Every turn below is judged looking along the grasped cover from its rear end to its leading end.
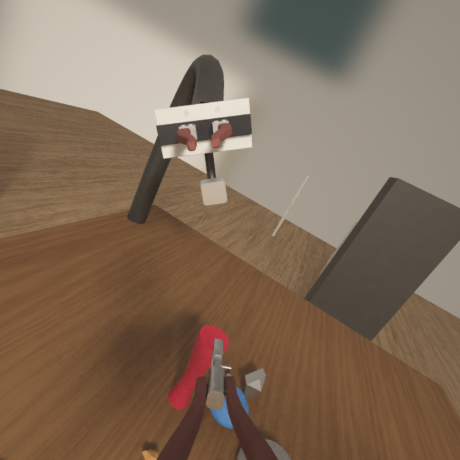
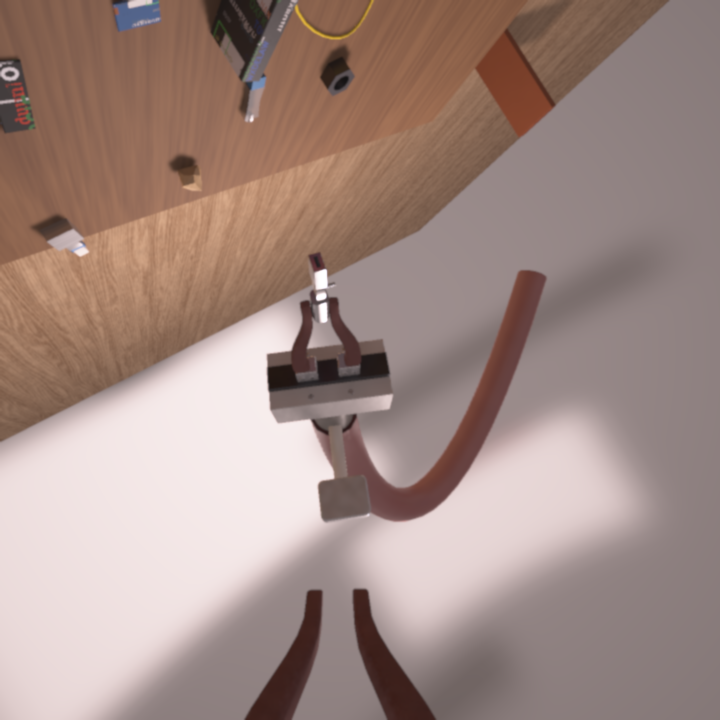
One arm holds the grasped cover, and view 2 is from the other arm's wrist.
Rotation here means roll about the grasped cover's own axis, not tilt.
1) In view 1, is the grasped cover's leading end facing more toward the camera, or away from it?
Away
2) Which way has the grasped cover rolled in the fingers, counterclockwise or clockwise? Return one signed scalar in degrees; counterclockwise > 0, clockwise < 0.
-10.4
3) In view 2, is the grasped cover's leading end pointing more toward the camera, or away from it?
Toward
